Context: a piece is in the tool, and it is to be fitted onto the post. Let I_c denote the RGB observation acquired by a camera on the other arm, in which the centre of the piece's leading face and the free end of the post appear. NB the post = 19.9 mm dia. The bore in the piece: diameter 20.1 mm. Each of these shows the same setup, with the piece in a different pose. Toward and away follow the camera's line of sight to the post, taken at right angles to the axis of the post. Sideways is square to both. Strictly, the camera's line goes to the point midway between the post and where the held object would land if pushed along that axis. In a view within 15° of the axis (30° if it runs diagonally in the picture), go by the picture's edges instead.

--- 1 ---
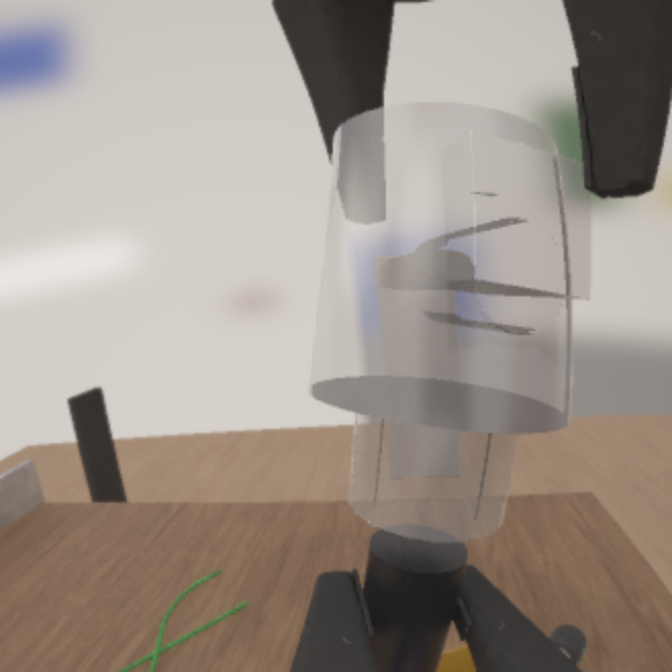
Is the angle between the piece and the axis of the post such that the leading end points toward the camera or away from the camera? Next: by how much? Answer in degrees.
0.0°

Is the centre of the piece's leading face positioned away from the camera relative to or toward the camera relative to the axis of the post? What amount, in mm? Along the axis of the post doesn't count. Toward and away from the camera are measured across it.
0 mm

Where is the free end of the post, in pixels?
(419, 546)

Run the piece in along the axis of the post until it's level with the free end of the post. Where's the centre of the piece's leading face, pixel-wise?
(419, 546)

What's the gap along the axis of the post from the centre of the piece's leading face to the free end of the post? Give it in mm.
9 mm

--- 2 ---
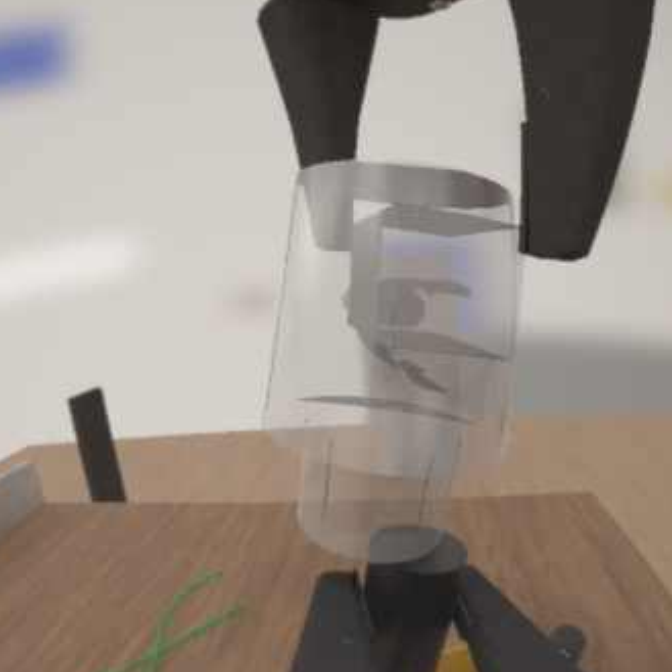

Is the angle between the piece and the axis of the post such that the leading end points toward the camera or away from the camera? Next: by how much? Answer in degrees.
Away, 2.6°

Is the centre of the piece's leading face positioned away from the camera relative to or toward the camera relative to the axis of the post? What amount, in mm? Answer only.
Away, 5 mm

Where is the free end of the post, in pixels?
(419, 546)

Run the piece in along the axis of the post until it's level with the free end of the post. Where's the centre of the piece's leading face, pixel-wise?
(369, 528)

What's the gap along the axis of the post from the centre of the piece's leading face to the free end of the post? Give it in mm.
1 mm

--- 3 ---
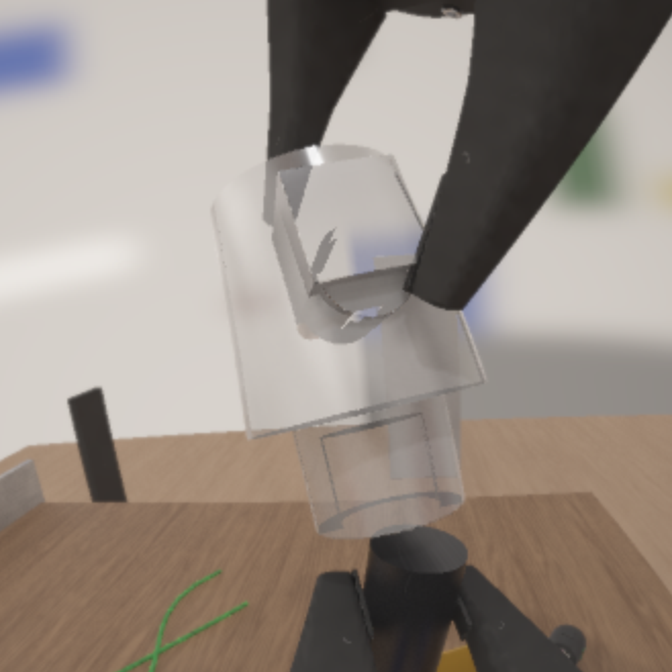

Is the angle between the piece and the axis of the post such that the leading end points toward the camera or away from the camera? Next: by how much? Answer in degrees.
Toward, 8.4°

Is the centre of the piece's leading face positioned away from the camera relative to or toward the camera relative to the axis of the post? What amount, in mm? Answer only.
Away, 2 mm

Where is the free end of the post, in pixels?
(419, 546)

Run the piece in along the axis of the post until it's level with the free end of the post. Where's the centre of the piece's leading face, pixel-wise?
(386, 538)

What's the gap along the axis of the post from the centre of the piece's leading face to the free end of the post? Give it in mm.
6 mm

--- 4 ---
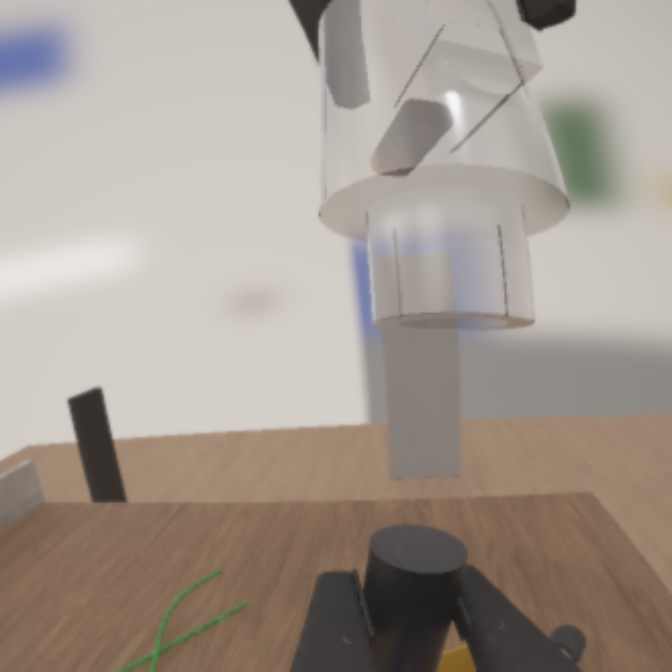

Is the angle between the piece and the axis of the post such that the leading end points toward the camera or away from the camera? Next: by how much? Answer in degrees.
Toward, 7.0°

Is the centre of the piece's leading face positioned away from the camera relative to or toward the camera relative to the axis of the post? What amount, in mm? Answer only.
Away, 5 mm

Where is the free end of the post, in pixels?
(419, 546)

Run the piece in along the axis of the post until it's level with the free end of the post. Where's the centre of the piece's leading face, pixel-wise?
(428, 537)

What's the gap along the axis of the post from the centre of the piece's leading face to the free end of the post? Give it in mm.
42 mm

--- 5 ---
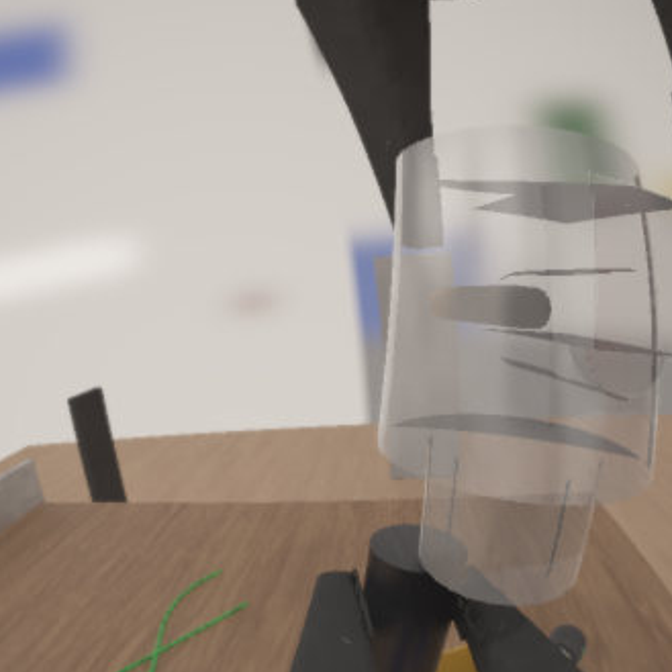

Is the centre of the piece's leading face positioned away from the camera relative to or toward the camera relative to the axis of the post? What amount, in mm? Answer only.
Toward, 5 mm

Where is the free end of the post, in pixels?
(419, 546)

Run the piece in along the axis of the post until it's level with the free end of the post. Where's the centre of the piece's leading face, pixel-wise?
(494, 574)

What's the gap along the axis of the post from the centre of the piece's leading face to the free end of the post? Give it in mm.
3 mm

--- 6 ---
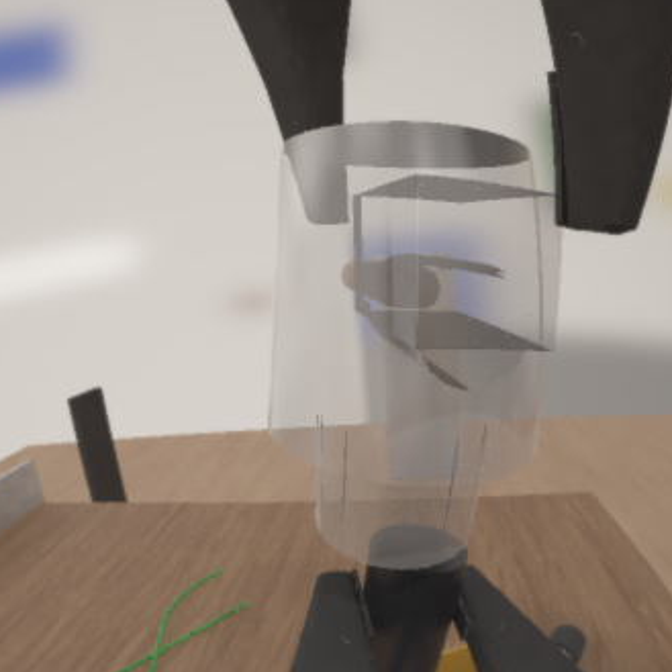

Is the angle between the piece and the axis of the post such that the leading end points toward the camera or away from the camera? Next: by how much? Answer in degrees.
Away, 8.1°

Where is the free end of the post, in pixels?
(419, 546)

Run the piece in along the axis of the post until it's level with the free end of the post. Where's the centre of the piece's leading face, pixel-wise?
(390, 543)

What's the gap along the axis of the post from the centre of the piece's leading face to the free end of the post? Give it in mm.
5 mm

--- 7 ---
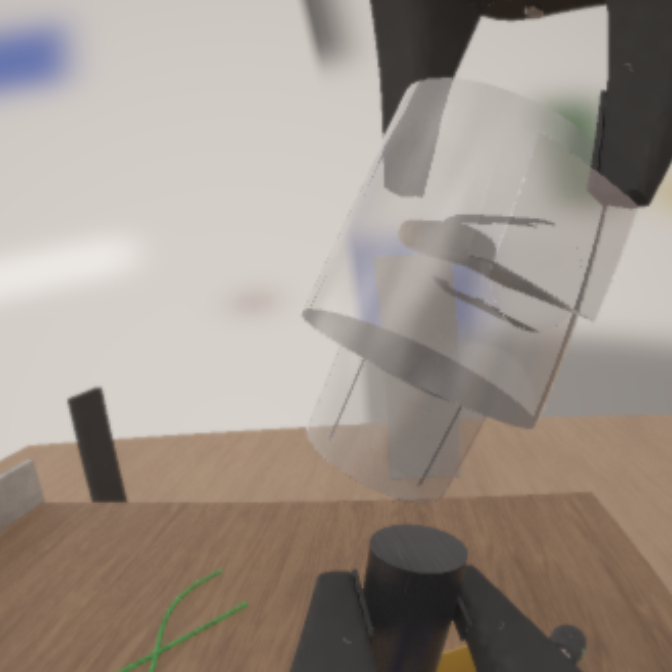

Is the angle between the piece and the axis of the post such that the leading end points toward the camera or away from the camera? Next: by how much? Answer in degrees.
Away, 3.5°

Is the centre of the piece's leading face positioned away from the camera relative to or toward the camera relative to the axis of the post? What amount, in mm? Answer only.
Away, 4 mm

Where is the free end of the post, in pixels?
(419, 546)

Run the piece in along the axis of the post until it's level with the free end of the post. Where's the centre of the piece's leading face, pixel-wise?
(369, 530)

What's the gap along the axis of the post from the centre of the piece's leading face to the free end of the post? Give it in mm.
16 mm
